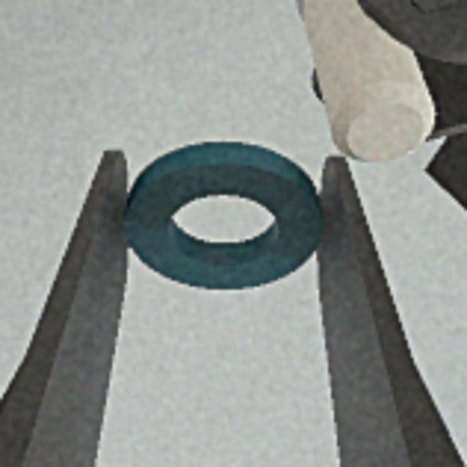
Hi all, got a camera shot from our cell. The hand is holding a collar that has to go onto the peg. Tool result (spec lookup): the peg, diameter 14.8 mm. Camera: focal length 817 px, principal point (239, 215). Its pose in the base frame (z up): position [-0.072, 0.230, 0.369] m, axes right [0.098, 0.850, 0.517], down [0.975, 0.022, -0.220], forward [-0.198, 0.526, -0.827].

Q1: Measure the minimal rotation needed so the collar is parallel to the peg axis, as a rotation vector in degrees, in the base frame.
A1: [-2, -4, 2]

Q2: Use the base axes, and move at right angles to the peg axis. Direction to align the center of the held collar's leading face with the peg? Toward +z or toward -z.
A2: +z

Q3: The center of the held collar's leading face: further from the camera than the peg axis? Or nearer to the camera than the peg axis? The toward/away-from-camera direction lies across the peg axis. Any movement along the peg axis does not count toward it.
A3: Further

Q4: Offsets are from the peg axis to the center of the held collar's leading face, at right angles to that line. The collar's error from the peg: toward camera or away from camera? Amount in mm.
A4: Away from camera, 7.3 mm.

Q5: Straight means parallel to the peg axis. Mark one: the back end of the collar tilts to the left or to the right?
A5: left

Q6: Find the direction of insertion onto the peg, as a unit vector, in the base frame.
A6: [-0.85, 0.28, -0.45]
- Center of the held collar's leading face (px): (224, 209)
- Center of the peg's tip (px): (385, 133)
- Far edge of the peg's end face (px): (388, 161)
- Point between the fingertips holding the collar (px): (224, 194)
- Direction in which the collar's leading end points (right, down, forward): [0.00, -0.76, 0.65]
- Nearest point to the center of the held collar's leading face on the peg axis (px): (387, 140)
